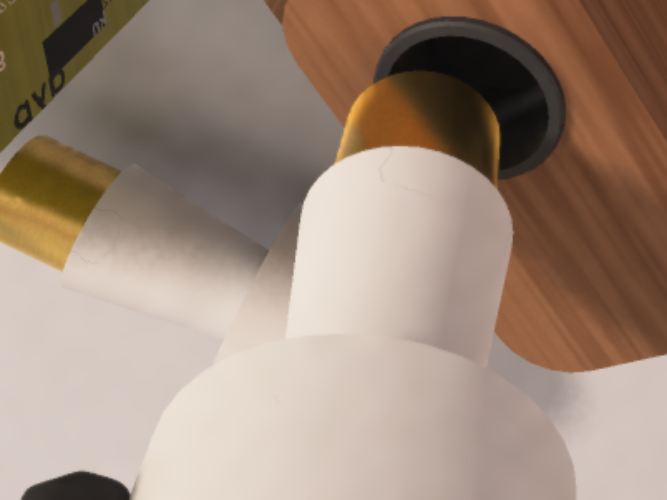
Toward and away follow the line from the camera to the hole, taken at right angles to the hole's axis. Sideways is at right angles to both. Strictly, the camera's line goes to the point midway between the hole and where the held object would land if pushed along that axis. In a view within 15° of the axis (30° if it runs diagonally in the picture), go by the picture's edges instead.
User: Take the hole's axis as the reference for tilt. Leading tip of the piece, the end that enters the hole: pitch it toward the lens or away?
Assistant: Toward the lens
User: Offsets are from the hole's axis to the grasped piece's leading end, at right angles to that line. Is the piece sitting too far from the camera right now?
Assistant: Yes
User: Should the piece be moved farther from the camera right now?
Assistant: No
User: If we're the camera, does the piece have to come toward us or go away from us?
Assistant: toward us
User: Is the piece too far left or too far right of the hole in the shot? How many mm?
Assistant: Left, 3.4 mm
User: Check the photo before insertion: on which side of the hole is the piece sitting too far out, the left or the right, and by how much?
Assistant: The left, 3.4 mm
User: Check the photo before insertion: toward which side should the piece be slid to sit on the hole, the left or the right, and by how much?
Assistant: The right, 3.4 mm
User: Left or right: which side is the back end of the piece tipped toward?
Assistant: Right
